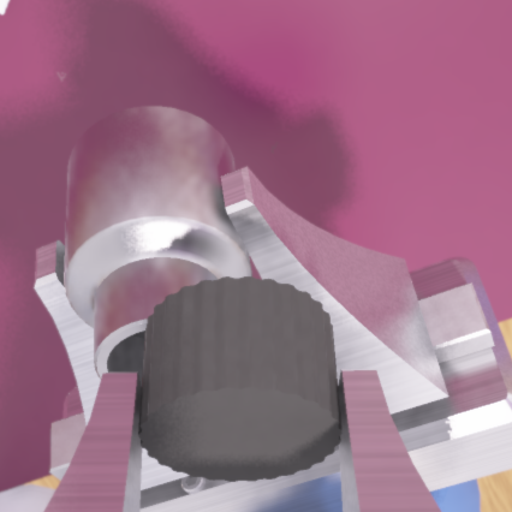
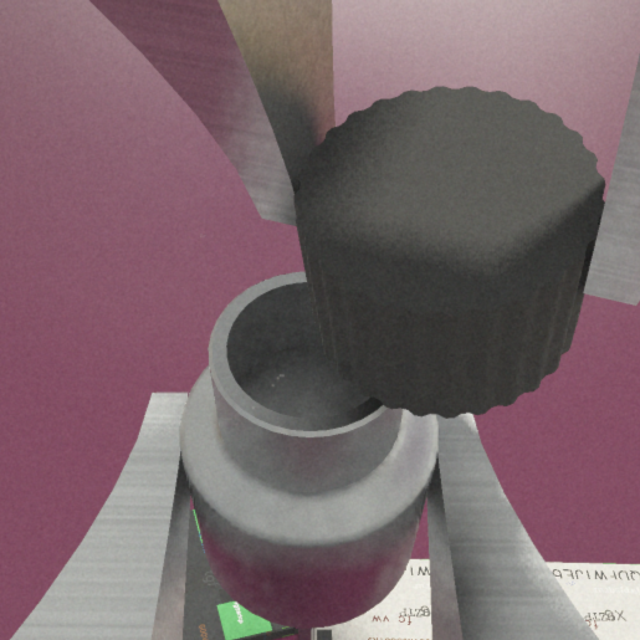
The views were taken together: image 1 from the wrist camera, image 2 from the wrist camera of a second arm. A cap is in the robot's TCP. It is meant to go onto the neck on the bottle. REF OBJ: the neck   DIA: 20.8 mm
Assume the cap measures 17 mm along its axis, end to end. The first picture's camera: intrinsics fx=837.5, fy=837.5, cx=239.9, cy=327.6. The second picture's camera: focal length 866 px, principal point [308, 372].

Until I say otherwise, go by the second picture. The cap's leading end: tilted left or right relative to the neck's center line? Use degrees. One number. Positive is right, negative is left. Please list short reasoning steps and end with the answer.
Leading end at [443, 304]
10 mm back along its center line: [444, 240]
If it were straight, that would be at [457, 237]
The difference has a component of 12.4 px left
At about 10.93 px/mm, that's 12.4 / 10.93 = 1.1 mm
Its tail end leans asin(1.1 / 10) = 6° that way, so its leading end points right
So: 6

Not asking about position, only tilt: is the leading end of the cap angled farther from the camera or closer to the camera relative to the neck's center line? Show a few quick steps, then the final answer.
If it were straight, the cap would be seen about 39° from end-on
It's seen about 36° from end-on
Its tail end leans 39 - 36 = 3° closer to the camera, so its leading end points farther from the camera
So: farther

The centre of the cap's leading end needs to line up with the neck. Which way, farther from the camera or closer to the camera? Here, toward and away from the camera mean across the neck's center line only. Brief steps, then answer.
The second picture: leading end at [443, 304], neck at [310, 346]
The first picture: leading end at [239, 334], neck at [164, 363]
Let g be the gap along the axis, d the offset away from the second picture's camera, and s the offset to the right in the second picture
s ≈ 12.9 mm
In the second picture it looks 4.4 mm out along the axis: 0.59 g + 0.8 d - 0.1 s = 4.4
In the first picture it looks -3.5 mm out along the axis: 0.8 g - 0.58 d - 0.18 s = -3.5
Solving: g = 2.4 mm, d = 5.3 mm
So: closer

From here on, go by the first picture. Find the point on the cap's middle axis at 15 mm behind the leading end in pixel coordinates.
[240, 428]

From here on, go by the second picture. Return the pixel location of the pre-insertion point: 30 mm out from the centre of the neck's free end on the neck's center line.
[312, 105]

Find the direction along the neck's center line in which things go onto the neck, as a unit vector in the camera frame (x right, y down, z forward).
[0.00, 0.56, 0.83]

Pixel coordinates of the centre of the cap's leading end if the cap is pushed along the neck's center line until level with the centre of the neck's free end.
[440, 318]

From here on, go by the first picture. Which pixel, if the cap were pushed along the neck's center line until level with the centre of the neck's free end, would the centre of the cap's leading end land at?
[237, 321]
